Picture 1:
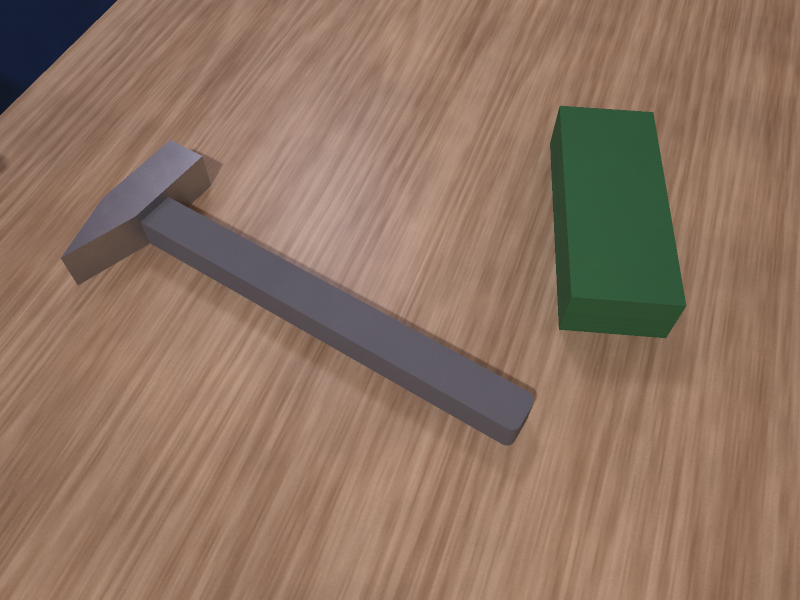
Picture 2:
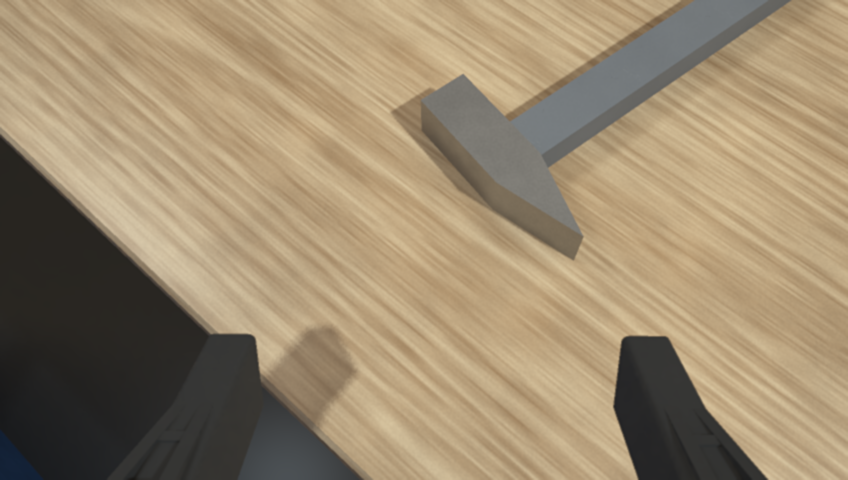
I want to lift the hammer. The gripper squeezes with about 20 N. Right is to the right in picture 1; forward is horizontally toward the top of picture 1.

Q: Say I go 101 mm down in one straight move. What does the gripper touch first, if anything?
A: Nothing
